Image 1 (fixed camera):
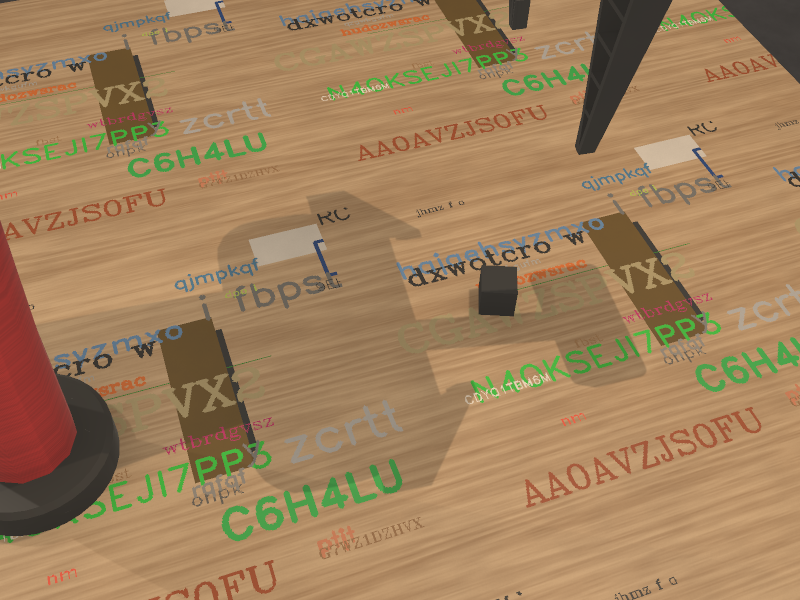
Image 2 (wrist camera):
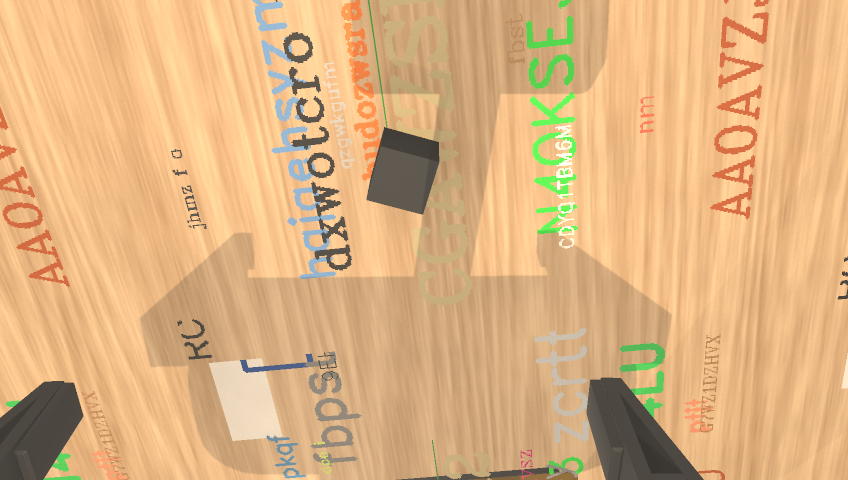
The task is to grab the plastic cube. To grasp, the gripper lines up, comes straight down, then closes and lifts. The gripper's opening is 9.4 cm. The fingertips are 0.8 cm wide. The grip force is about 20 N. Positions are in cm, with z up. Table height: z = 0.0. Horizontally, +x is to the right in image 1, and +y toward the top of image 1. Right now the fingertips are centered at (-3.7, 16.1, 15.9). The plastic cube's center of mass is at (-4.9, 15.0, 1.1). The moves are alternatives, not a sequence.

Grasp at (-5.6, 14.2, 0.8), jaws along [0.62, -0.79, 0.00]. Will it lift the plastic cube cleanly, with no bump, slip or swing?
No

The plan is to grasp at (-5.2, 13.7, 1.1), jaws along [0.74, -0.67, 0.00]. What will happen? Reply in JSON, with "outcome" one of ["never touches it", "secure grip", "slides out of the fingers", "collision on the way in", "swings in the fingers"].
{"outcome": "slides out of the fingers"}

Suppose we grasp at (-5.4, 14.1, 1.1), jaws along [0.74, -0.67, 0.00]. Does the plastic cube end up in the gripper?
No

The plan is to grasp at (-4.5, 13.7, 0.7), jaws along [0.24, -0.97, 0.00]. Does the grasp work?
Yes.

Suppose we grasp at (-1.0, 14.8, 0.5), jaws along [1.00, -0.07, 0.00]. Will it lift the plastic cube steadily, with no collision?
No.

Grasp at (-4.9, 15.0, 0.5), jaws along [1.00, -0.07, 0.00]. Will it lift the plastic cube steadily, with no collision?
Yes.

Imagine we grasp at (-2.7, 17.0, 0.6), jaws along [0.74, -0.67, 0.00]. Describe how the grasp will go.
The fingers miss it, and close on air.
